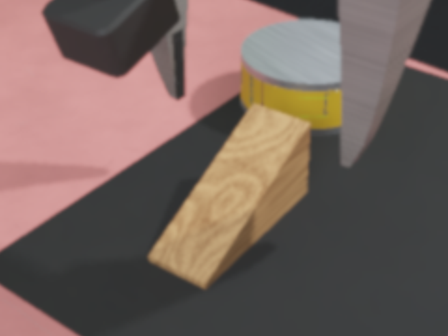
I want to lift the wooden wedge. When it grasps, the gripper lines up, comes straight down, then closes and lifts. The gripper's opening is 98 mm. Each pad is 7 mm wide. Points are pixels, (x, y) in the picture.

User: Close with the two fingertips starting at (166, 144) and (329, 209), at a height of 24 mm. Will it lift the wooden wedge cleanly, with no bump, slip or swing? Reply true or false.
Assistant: true
